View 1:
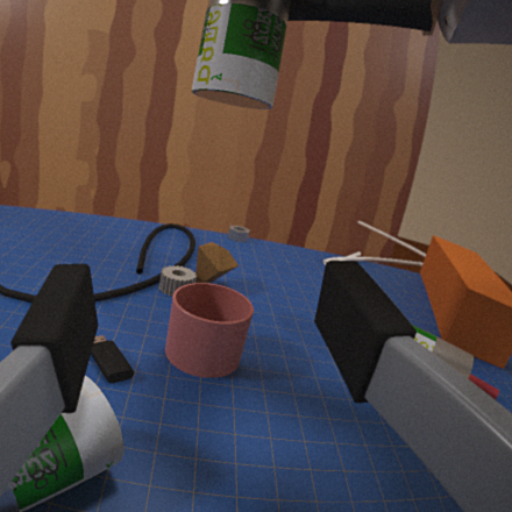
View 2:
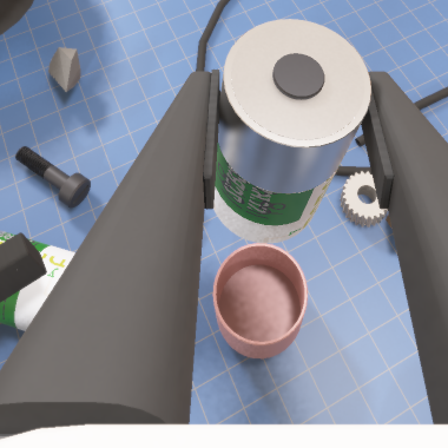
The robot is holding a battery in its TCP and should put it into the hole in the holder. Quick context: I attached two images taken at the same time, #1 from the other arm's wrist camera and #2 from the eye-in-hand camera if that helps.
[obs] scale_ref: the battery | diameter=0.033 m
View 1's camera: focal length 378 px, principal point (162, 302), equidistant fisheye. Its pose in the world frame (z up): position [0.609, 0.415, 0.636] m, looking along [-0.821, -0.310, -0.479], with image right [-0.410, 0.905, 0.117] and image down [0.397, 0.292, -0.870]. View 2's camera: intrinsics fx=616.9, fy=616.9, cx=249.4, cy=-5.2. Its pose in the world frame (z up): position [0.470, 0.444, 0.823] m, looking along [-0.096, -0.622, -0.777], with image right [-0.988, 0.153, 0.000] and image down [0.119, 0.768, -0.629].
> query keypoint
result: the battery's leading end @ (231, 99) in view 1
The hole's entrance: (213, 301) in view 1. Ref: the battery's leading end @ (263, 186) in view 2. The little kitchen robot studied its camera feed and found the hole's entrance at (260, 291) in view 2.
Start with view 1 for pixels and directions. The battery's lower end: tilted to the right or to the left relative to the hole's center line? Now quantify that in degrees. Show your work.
Lower end at (231, 99)
30 mm back along its center line: (243, 33)
If it were straight, that would be at (241, 30)
The difference has a component of 2.3 px to the right
At about 2.52 px/mm, that's 2.3 / 2.52 = 0.9 mm
Its rear end leans asin(0.9 / 30) = 2° that way, so its lower end points to the left
=> Left, 2°
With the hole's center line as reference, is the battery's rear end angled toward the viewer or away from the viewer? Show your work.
Lower end at (231, 99)
30 mm back along its center line: (243, 33)
If it were straight, that would be at (241, 30)
The difference has a component of 1.7 px away from the viewer
At about 0.55 px/mm, that's 1.7 / 0.55 = 3.1 mm
Its rear end leans asin(3.1 / 30) = 6° that way, so its lower end points toward the viewer
=> Away
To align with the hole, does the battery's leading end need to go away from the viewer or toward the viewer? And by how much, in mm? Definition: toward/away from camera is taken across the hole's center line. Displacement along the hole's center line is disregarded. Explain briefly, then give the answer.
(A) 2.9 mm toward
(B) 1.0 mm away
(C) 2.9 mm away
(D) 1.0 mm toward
View 1: lower end at (231, 99), hole at (213, 301)
View 2: lower end at (263, 186), hole at (260, 291)
Let g be the gap along the axis, d the offset away from view 1's camera, and s the offset to the right in view 1
s ≈ -7.1 mm
In view 1 it looks 80.4 mm out along the axis: 0.89 g + 0.46 d + 0.01 s = 80.4
In view 2 it looks -0.5 mm across the axis (right is positive): 0.9 d + 0.44 s = -0.5
Solving: g = 88.9 mm, d = 2.9 mm
=> A
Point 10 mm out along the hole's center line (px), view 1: (217, 281)
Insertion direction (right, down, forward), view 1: [-0.12, 0.87, 0.48]
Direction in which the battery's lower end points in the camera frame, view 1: [-0.17, 0.91, 0.39]
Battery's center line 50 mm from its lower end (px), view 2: (290, 102)
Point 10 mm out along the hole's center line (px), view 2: (260, 284)
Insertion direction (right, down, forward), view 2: [0.00, 0.63, 0.78]
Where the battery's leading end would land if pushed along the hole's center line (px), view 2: (260, 271)
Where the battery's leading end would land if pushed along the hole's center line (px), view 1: (199, 295)
